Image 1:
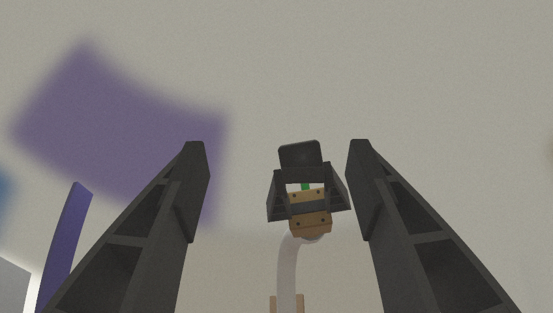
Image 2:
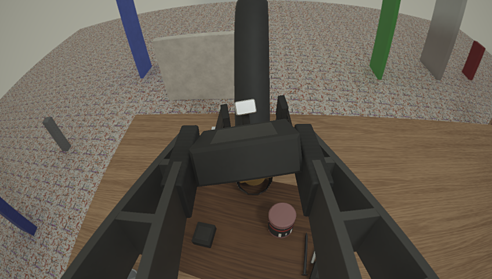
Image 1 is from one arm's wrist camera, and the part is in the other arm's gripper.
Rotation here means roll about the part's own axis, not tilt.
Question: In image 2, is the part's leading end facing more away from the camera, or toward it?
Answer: Away
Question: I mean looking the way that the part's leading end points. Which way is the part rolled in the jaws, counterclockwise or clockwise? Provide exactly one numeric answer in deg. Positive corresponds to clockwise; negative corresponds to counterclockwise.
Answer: -8
